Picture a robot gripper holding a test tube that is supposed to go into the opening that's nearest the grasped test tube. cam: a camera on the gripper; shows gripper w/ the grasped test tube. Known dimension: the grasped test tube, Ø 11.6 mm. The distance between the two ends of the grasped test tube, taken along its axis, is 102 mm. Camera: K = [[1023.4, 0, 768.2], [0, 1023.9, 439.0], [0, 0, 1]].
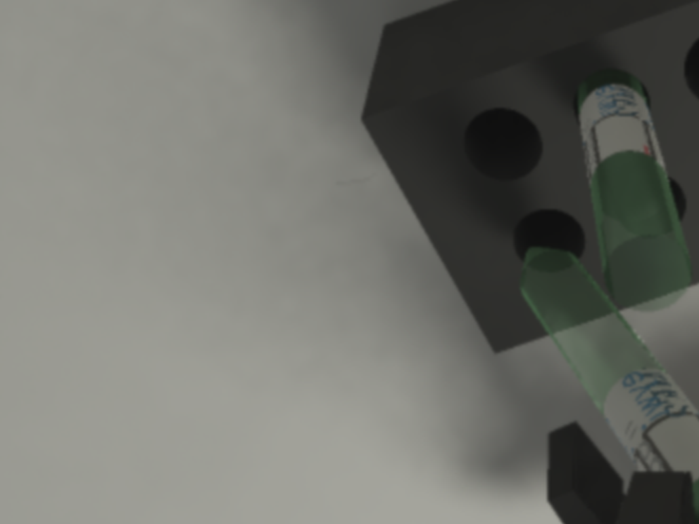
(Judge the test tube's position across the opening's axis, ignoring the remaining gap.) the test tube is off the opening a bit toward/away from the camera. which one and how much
away, 1 mm

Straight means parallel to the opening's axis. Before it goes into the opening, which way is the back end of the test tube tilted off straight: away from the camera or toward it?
The back end is tilted 2.4° toward the camera.

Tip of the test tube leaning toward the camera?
No

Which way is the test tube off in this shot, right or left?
It's off to the left.

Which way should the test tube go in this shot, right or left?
It should go right.

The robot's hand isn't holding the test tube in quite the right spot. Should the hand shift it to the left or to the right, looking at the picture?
It should shift it to the right.

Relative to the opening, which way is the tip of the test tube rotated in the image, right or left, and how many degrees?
Left, 16.5 degrees

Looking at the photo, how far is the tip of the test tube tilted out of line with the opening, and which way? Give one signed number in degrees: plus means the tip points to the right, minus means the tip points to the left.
-16.5°
